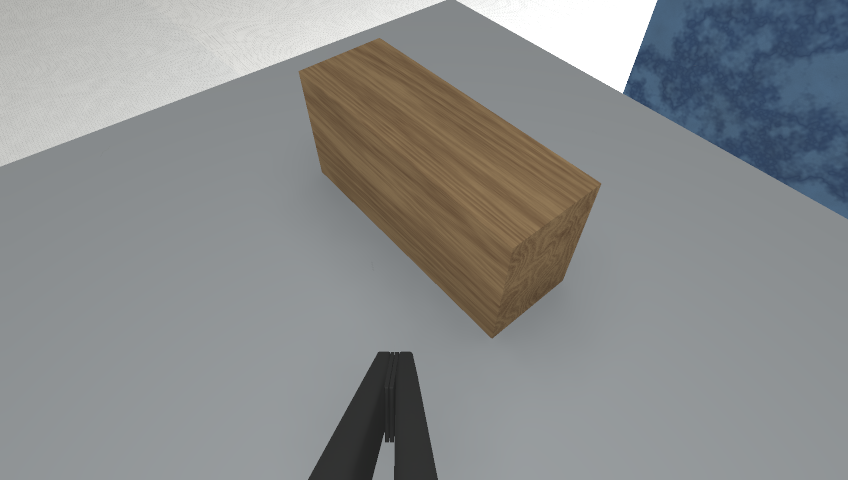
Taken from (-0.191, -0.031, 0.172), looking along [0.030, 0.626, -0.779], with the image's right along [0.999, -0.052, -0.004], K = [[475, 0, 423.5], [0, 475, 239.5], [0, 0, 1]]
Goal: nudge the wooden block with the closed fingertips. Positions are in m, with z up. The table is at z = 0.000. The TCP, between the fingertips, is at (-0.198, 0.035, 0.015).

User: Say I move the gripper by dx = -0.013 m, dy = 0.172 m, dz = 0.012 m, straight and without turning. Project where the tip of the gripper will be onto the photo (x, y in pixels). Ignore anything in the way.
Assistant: (366, 68)

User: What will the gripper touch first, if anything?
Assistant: The wooden block

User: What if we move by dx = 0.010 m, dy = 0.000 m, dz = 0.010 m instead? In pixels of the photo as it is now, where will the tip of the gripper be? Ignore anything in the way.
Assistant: (424, 361)
